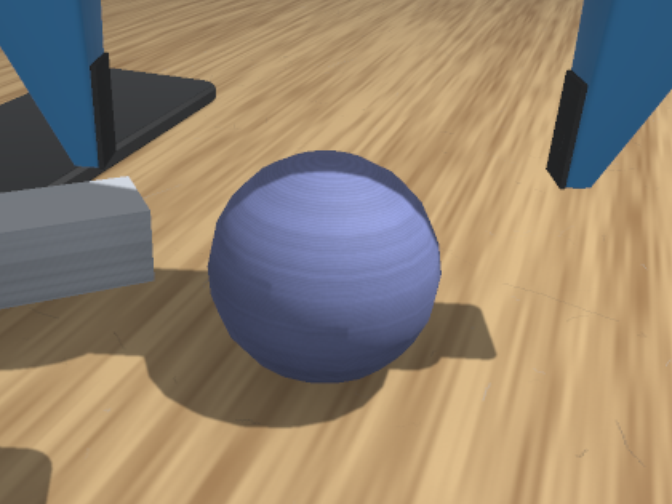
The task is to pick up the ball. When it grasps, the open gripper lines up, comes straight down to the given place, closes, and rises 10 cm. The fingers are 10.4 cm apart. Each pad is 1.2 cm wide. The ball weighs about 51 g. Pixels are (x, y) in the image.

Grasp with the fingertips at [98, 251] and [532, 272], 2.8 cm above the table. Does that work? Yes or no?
Yes
